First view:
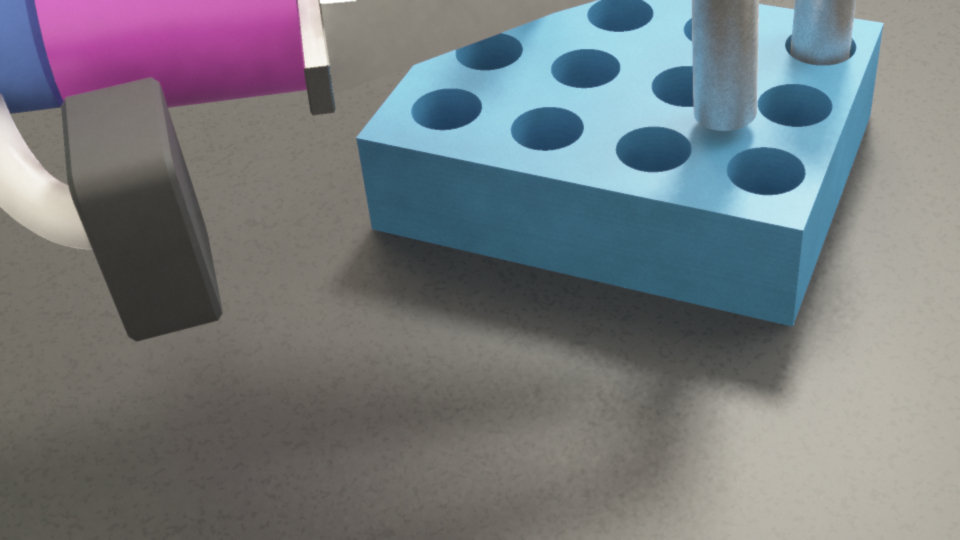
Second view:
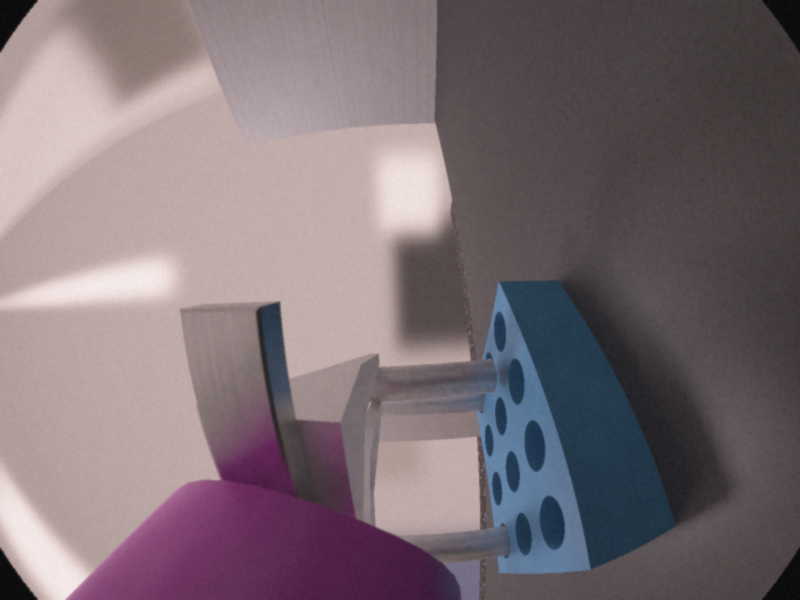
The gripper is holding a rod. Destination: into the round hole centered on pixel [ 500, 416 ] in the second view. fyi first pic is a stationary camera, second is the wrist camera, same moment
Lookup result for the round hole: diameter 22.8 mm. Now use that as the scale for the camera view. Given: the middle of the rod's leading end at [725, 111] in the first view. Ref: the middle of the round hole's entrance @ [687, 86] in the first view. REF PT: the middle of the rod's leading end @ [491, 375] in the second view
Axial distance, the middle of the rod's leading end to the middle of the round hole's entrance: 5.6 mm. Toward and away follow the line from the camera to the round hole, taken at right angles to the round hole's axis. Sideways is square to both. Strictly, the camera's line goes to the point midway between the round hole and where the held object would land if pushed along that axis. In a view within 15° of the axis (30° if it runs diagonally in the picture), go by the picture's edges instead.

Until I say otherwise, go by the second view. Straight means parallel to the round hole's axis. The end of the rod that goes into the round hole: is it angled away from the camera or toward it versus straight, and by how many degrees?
Away from the camera, 1.9°
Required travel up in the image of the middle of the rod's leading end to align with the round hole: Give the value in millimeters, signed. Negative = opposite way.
-24
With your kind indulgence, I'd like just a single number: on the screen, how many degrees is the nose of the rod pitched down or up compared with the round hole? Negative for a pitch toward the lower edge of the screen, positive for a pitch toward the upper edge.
+1.5°
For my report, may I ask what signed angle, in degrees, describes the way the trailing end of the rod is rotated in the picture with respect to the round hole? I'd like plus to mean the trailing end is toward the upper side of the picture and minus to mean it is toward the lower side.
-1.5°
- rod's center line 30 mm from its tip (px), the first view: [725, 27]
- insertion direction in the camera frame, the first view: [0.07, 0.74, 0.67]
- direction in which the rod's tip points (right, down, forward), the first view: [0.12, 0.74, 0.67]
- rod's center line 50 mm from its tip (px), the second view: [401, 383]
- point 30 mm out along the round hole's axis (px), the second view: [449, 420]
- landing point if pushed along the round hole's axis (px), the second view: [500, 375]
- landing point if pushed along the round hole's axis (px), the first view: [724, 126]
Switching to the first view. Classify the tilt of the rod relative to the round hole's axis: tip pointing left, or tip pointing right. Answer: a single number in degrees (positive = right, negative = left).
2.4
